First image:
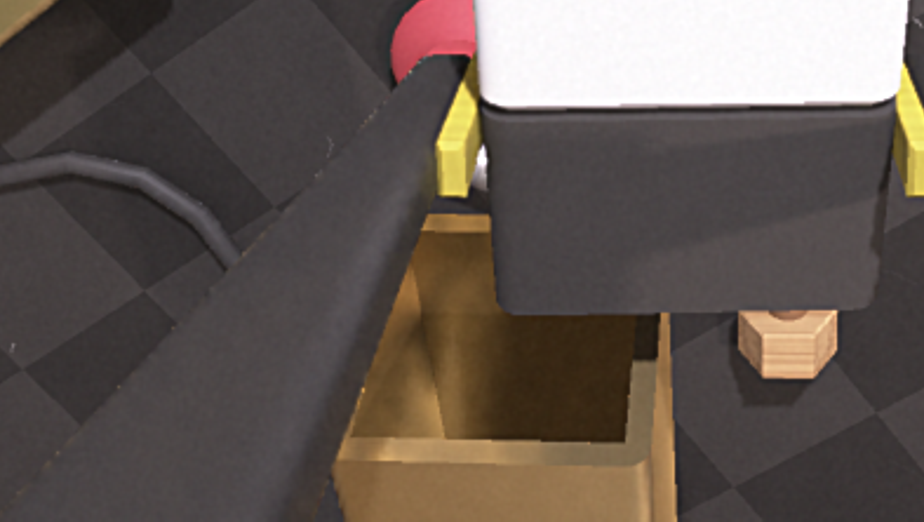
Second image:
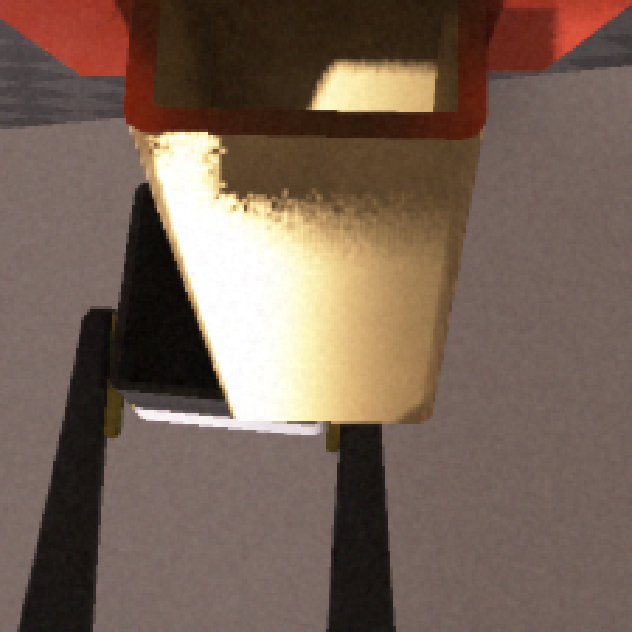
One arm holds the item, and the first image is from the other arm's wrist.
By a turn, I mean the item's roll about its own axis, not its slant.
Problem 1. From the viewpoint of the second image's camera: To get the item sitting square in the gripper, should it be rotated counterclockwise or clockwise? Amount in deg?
counterclockwise, 3°
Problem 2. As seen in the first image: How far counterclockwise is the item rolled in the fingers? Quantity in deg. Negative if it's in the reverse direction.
3
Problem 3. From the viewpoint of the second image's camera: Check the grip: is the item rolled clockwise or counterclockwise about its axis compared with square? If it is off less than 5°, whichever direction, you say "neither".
neither
